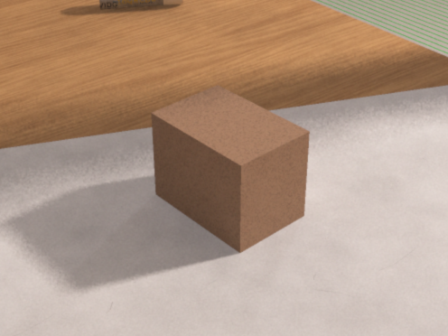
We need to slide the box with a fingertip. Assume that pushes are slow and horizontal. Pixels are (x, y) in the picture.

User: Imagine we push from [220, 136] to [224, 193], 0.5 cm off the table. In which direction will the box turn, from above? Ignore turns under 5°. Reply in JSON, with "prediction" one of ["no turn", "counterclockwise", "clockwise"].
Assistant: {"prediction": "counterclockwise"}
